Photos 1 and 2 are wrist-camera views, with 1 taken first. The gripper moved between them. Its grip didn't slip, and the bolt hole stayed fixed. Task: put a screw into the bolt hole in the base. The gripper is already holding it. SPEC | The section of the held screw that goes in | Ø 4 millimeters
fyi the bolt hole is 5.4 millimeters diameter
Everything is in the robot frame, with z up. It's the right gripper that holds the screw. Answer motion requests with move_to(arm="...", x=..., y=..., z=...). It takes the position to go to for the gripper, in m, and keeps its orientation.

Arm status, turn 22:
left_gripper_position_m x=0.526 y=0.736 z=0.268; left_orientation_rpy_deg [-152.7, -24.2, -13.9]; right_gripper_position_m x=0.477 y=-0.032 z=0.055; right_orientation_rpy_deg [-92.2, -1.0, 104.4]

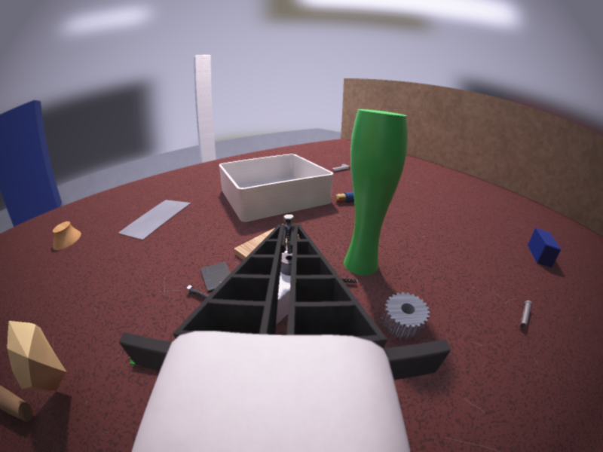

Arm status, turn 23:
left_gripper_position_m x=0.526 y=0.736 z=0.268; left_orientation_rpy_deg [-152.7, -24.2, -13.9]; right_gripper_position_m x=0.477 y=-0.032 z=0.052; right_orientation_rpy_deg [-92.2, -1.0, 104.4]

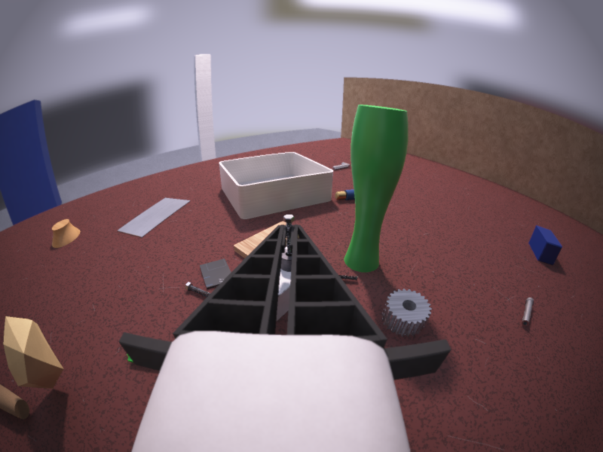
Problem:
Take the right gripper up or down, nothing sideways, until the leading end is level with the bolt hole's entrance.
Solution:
move_to(arm="right", x=0.477, y=-0.032, z=0.052)
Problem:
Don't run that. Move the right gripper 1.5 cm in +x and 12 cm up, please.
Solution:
move_to(arm="right", x=0.492, y=-0.032, z=0.172)
